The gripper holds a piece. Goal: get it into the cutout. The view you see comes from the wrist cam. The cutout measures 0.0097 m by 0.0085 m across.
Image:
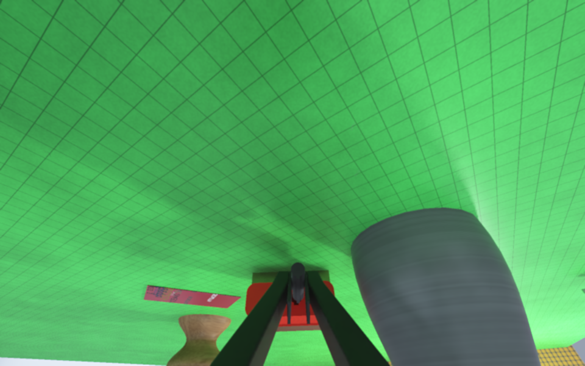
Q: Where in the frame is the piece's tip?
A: x=298, y=295
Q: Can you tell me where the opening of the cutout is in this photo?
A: x=296, y=296
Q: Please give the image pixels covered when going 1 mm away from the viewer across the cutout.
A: 1.6
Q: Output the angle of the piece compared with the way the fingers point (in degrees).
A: 42.2 degrees
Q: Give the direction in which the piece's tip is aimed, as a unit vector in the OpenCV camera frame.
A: [0.02, 0.66, 0.75]
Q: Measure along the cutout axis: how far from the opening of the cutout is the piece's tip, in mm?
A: 2.4 mm
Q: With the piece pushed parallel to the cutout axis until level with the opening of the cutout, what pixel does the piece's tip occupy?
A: x=298, y=296
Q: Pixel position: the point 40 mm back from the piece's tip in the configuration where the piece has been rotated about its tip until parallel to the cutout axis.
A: x=297, y=272
